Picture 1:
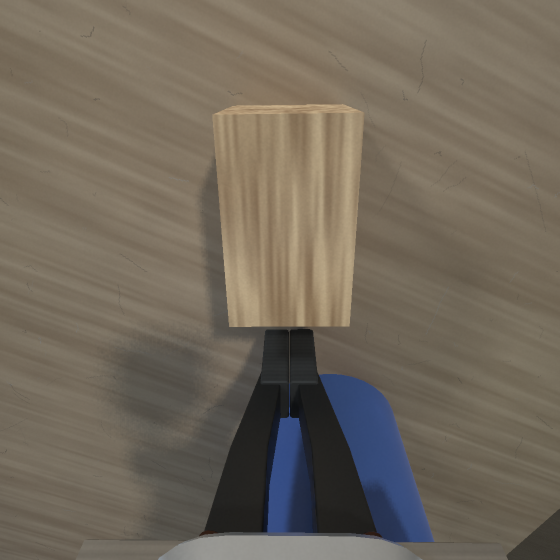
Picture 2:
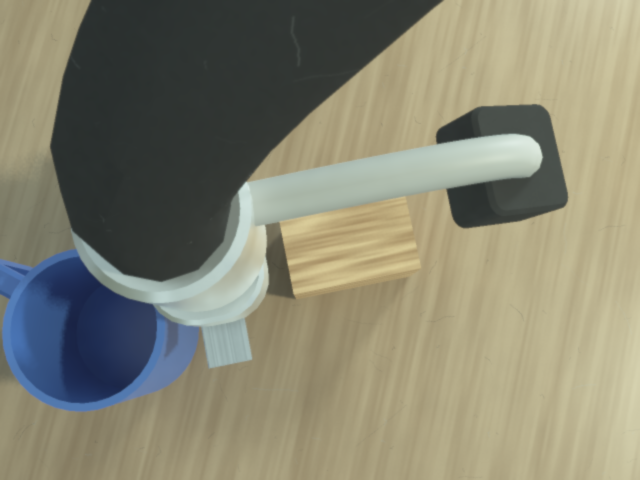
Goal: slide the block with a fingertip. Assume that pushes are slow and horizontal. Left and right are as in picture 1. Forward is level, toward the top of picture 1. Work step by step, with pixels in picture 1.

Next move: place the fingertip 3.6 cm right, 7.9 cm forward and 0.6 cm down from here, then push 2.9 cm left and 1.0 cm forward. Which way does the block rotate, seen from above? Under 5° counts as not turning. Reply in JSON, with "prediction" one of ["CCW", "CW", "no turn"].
Center of mass: (288, 210)
Path: (389, 159) to (312, 129)
Looking along the push, its line passes 2.7 cm right of the center of mass.
Pushing on the right turns it counterclockwise.
Answer: {"prediction": "CCW"}
